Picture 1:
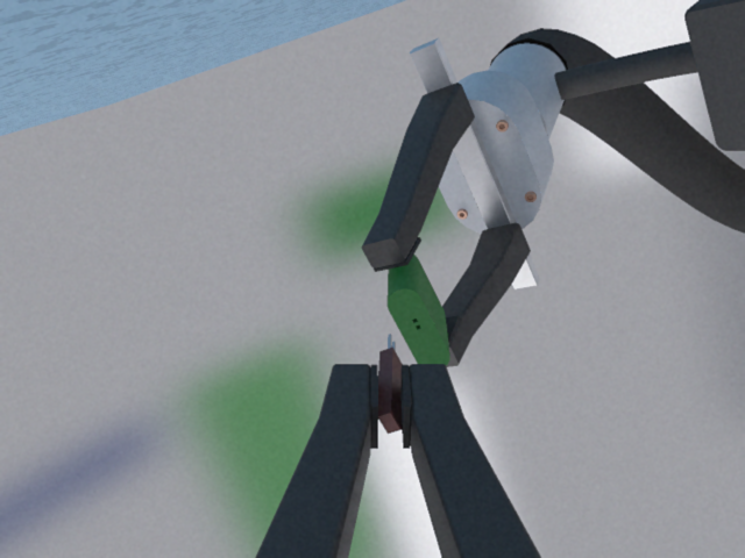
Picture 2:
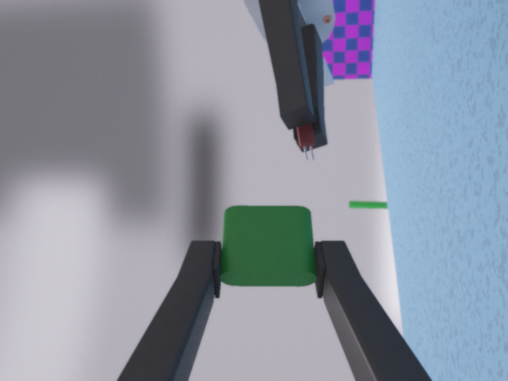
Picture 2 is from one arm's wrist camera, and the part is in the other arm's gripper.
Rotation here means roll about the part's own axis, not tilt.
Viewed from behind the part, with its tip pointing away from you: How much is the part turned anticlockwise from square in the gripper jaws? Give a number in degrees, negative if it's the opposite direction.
25

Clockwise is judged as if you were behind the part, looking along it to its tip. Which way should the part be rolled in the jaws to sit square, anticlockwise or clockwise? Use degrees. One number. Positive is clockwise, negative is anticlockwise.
25

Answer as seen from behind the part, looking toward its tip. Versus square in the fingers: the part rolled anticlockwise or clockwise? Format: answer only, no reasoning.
anticlockwise
